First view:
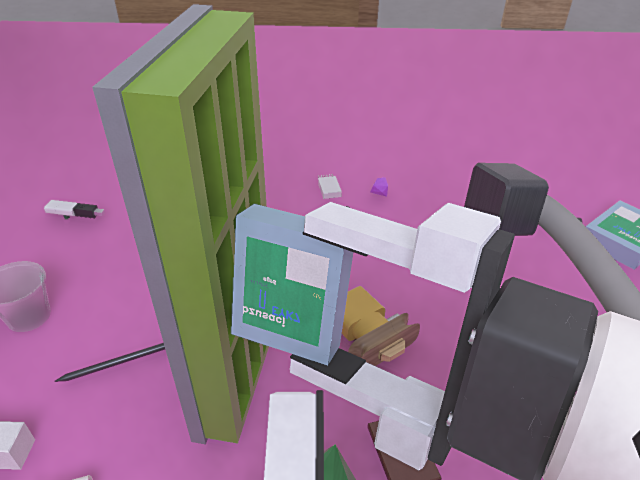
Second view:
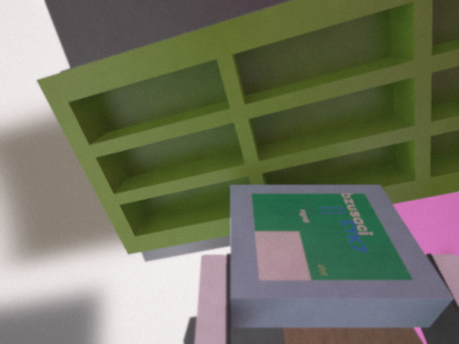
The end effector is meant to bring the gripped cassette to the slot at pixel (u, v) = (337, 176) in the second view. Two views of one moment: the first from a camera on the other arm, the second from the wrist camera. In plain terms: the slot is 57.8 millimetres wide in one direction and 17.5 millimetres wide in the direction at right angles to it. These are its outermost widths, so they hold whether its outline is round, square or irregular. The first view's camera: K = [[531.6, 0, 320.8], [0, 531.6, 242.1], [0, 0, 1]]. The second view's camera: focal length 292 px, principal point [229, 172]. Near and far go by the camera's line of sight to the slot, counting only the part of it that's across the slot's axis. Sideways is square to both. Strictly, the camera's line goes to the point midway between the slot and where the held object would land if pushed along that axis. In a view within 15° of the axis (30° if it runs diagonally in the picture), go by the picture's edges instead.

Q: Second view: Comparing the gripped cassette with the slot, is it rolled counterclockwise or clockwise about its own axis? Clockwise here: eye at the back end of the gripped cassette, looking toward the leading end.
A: Clockwise
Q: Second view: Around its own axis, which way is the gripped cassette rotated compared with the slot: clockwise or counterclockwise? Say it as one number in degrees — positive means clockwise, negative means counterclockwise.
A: 16
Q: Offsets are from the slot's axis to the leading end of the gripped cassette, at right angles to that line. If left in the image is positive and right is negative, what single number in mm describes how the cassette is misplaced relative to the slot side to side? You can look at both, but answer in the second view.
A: +16.0 mm
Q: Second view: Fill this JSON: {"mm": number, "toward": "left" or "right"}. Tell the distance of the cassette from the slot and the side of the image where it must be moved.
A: {"mm": 16.0, "toward": "right"}
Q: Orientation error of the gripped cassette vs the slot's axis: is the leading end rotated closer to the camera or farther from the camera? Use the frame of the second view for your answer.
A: Closer
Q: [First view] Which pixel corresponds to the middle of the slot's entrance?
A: [229, 291]
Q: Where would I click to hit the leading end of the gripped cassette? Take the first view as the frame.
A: [242, 270]
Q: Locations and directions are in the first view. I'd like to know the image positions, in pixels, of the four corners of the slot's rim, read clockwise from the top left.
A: [229, 228], [241, 320], [230, 348], [215, 254]
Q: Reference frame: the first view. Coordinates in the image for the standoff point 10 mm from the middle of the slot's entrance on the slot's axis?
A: [251, 294]
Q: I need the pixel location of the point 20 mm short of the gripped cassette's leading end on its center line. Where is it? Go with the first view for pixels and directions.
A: [285, 282]
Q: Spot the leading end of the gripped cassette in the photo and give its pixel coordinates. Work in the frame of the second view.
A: [302, 199]
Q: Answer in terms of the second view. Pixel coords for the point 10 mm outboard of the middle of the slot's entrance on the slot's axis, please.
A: [345, 189]
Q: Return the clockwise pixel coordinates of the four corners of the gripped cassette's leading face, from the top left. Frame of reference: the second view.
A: [230, 184], [379, 184], [368, 213], [230, 213]
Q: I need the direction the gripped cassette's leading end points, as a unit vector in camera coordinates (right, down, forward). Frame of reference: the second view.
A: [0.00, -0.60, 0.80]
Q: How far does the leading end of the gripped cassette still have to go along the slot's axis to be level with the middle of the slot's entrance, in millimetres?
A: 7.9 mm
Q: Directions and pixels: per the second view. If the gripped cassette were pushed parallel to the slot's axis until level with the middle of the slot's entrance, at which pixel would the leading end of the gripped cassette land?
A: [298, 189]
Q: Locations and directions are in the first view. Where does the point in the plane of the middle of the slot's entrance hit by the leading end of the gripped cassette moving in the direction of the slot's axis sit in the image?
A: [224, 268]
